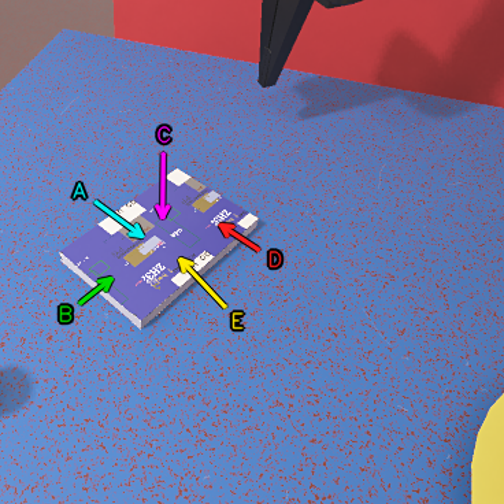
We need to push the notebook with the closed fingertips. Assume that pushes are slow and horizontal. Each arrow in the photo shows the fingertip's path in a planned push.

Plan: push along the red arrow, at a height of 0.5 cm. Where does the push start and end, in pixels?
From (258, 249) to (220, 225)

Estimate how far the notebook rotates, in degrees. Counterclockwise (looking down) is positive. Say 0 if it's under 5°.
15
